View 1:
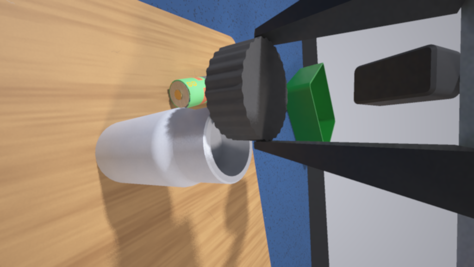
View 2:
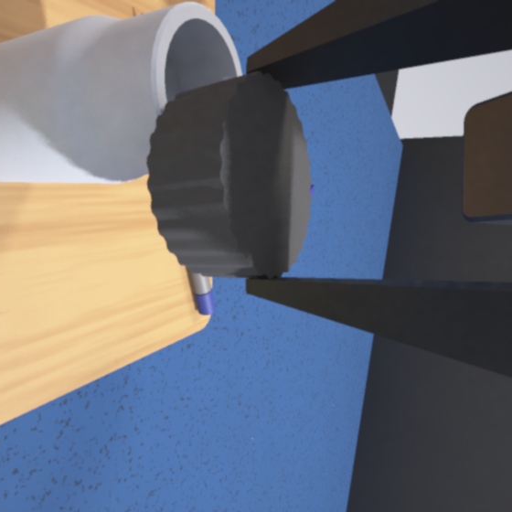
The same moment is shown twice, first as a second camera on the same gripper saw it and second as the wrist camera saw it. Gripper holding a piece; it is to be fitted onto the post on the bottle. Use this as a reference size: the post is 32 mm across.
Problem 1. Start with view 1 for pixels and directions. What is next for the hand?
Swing the piece's back end 6 degrees up in the image, pivoting on its leading end. Shift the piece 19 mm down in the image and 3 mm toward the camera. Then push it straight on.
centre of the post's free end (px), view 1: [232, 142]
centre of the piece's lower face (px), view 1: [235, 94]
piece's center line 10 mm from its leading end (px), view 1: [258, 91]
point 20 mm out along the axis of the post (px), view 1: [278, 139]
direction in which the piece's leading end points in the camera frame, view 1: [-0.83, -0.01, 0.56]
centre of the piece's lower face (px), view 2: [208, 185]
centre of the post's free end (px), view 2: [206, 91]
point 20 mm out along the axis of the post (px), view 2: [299, 79]
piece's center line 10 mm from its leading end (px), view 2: [252, 181]
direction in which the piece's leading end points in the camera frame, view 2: [-0.83, -0.01, 0.56]
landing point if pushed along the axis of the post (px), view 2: [196, 185]
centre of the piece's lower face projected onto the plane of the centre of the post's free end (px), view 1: [229, 95]
